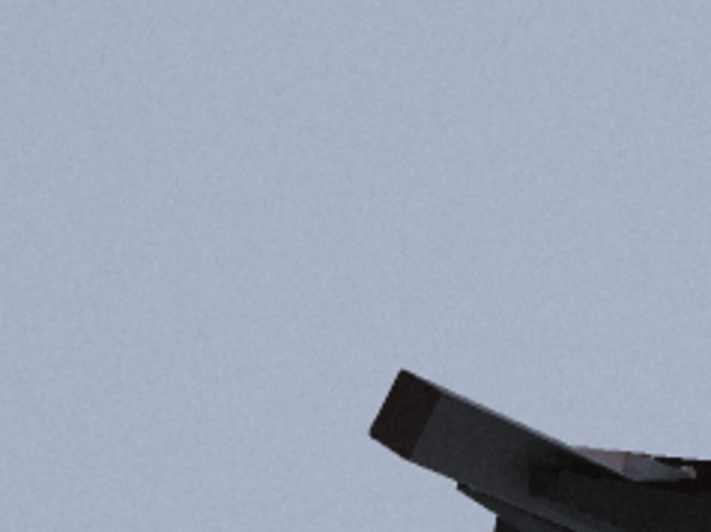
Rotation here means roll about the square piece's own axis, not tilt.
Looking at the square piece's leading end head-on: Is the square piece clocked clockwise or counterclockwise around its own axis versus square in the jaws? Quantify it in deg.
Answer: 17° clockwise
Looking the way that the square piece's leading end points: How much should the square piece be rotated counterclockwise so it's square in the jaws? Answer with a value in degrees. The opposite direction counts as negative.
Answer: -17
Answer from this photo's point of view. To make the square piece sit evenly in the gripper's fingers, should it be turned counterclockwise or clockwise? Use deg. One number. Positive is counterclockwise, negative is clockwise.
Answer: 17
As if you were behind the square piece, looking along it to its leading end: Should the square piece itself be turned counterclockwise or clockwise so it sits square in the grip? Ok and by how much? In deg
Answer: 17° clockwise
